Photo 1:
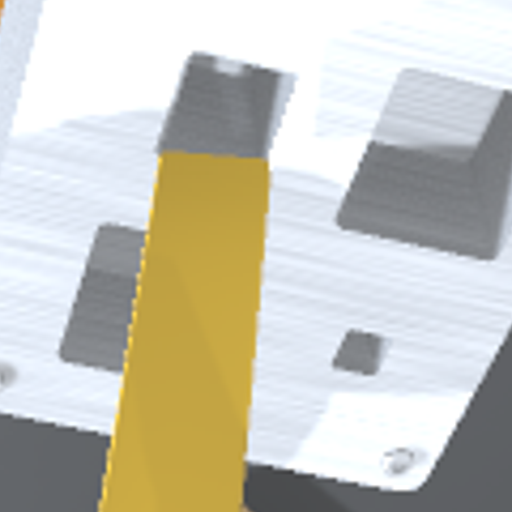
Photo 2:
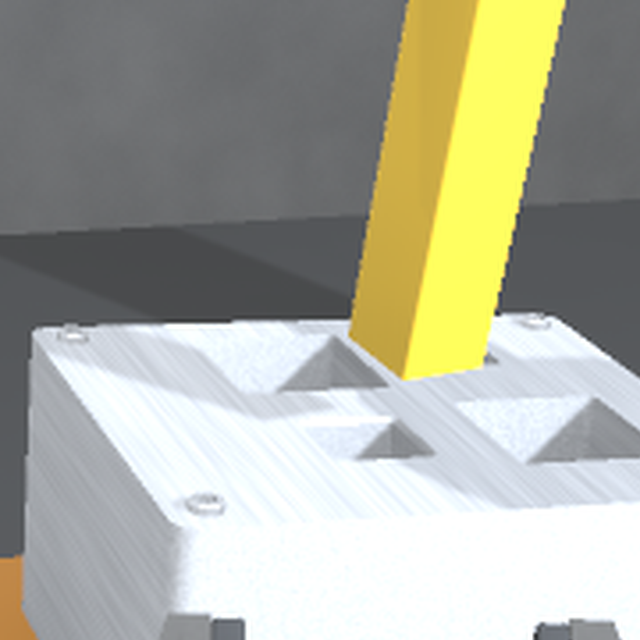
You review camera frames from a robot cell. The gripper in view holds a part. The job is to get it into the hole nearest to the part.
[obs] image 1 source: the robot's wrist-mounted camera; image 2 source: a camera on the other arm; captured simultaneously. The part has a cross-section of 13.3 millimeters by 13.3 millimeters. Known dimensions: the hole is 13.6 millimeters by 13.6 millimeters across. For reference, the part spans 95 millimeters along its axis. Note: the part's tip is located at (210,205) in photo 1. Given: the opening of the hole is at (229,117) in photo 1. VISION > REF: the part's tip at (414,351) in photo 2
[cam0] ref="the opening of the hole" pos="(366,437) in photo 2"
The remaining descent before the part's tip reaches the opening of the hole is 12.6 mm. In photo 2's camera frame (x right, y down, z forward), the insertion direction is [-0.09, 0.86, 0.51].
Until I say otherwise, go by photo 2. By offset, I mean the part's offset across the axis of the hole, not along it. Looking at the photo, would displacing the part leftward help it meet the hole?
Yes

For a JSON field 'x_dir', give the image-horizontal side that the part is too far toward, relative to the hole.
right
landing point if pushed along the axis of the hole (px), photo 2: (402,440)
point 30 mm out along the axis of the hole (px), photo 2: (394,216)
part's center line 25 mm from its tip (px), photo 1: (195,327)
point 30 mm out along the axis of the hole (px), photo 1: (246,262)
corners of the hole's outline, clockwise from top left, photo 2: (302,421), (393,417), (432,454), (338,459)
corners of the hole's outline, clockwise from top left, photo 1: (193,54), (300,79), (262,176), (160,153)

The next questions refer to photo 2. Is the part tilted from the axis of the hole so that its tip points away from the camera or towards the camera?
away

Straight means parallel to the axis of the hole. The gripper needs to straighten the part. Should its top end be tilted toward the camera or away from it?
away

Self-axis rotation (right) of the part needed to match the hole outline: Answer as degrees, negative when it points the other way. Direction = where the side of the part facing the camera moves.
-13.1

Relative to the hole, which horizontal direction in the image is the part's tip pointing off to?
Left

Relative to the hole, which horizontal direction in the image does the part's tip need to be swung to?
Right
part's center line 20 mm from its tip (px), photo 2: (444,207)
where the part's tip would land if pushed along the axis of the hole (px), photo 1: (205,147)

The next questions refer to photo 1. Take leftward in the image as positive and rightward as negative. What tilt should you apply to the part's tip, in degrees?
7.0°

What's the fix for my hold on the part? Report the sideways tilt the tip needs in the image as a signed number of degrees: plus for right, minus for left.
-7.0°

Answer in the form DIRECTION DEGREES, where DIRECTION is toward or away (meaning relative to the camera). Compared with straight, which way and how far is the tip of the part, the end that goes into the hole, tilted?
away 2.9

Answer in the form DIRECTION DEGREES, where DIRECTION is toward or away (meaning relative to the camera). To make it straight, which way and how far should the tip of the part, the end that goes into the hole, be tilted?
toward 2.9
